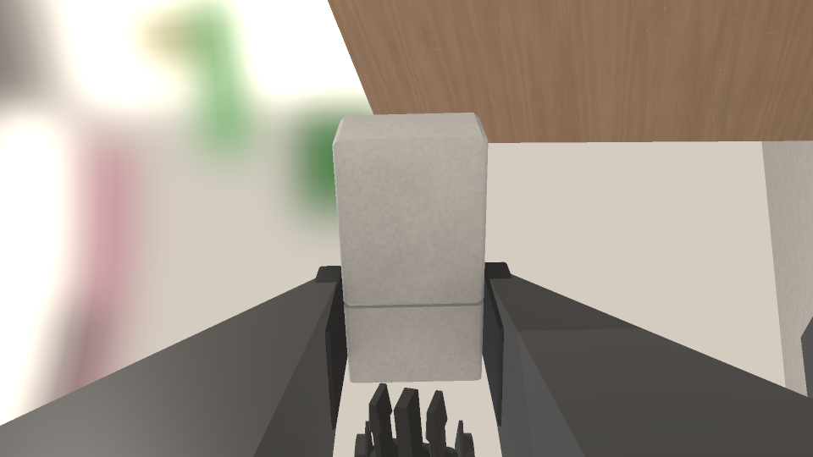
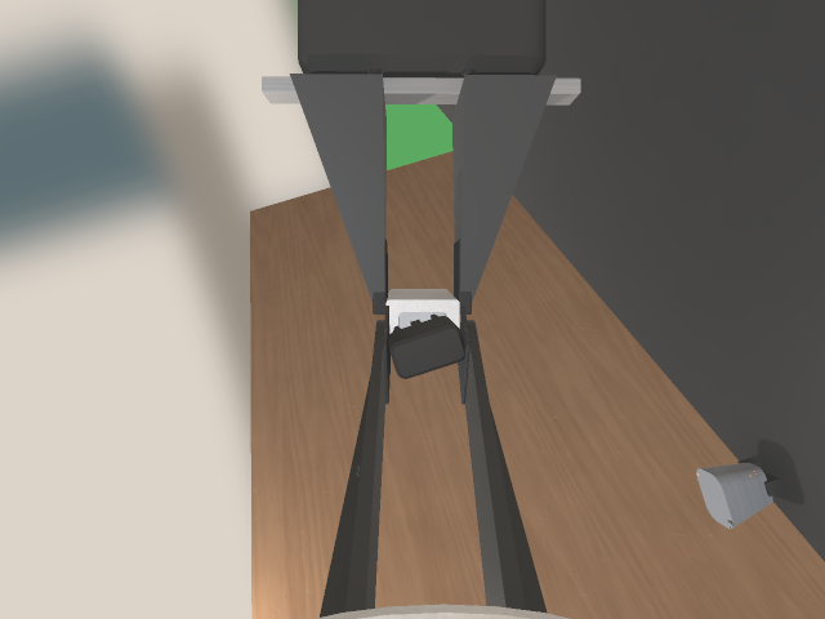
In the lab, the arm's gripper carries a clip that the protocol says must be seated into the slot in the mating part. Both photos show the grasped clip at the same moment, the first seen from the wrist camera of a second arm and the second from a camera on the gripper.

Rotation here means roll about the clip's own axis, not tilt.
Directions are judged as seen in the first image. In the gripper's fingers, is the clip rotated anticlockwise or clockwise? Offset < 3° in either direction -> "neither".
clockwise

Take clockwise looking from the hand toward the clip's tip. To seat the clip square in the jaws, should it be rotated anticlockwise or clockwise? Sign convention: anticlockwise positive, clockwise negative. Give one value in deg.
-17

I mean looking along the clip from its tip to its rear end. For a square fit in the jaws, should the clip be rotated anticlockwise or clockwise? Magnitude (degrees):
17° anticlockwise

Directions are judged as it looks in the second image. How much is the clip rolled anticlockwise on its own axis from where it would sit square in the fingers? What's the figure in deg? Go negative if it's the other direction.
17

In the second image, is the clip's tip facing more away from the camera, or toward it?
away
